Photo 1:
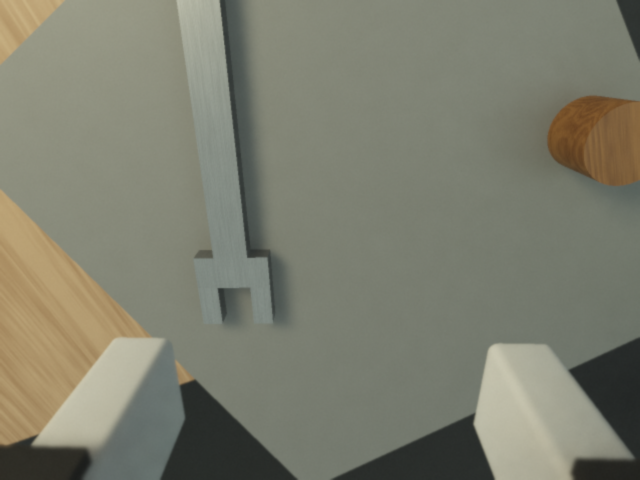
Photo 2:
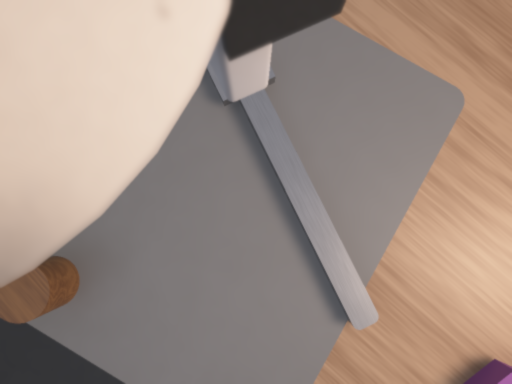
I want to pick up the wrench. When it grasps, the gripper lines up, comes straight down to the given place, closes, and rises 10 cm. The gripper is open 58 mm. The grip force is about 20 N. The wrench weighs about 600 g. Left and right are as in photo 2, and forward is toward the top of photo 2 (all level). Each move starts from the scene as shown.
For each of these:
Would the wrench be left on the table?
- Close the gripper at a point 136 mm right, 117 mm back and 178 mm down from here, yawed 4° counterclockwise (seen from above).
Yes
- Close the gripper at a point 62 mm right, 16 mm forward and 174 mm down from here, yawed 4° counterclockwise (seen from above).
No
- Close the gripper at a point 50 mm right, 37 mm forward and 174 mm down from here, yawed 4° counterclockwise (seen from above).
No
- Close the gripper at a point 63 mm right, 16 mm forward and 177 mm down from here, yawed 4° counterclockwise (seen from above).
No
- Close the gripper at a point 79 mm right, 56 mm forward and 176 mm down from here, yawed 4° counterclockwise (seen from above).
Yes
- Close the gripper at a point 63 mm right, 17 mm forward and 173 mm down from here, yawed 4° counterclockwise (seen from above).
No
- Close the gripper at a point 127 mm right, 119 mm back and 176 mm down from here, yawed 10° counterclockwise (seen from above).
Yes
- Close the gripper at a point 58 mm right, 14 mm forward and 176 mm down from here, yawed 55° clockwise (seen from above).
Yes
